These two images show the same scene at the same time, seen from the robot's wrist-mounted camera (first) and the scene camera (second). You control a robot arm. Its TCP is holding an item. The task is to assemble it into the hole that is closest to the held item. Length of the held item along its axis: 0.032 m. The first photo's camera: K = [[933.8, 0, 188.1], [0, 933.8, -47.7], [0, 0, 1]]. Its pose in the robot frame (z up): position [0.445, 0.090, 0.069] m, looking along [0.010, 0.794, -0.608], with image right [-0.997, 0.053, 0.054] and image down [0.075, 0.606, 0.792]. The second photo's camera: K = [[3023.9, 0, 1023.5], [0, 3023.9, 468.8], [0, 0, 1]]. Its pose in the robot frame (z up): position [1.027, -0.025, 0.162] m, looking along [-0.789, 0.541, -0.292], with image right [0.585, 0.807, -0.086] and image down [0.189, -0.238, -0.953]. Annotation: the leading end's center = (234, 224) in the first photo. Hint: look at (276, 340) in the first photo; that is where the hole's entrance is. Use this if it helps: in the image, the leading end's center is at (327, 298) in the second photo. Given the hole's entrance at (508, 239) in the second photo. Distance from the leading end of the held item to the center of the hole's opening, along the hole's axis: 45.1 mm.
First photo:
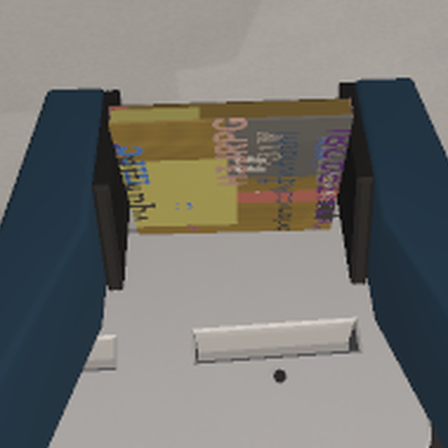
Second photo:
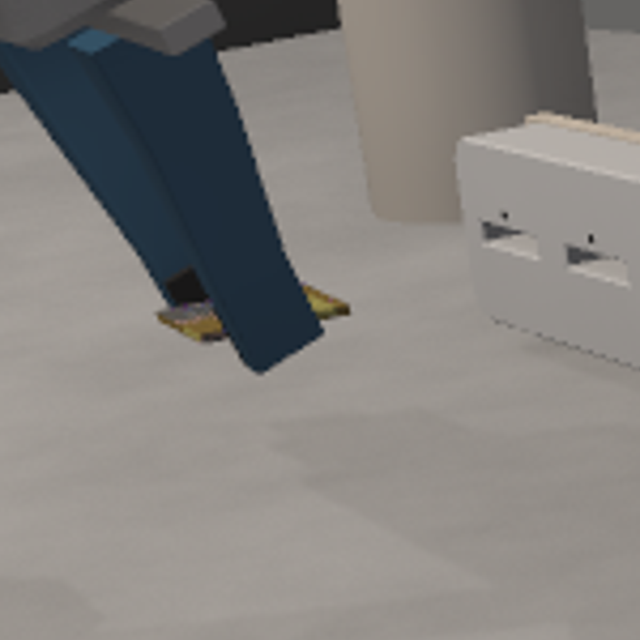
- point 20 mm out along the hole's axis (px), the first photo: (278, 302)
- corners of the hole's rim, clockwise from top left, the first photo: (194, 332), (354, 320), (359, 349), (196, 360)
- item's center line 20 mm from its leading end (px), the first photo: (231, 160)
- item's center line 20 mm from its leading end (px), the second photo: (235, 316)
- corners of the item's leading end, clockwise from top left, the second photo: (303, 282), (350, 304), (351, 314), (304, 292)
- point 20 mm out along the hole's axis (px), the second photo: (423, 258)
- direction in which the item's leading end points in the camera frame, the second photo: [0.81, -0.22, 0.55]
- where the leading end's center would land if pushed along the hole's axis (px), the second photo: (522, 254)
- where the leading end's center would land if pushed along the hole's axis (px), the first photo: (238, 327)

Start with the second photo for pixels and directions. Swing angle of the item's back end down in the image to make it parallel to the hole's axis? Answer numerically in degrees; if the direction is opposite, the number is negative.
1

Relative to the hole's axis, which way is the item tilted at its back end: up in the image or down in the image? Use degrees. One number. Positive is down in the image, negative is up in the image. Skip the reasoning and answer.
-1

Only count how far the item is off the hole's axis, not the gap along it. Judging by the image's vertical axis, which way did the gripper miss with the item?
Down

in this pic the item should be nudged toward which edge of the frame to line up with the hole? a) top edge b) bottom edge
a

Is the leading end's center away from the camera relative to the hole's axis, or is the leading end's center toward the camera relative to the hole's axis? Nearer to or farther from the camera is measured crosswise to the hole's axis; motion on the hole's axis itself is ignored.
toward

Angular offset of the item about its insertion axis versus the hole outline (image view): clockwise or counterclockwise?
clockwise

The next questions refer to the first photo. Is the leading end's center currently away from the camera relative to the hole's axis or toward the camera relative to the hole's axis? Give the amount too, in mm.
away, 1.7 mm

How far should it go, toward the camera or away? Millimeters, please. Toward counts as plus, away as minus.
+1.7 mm
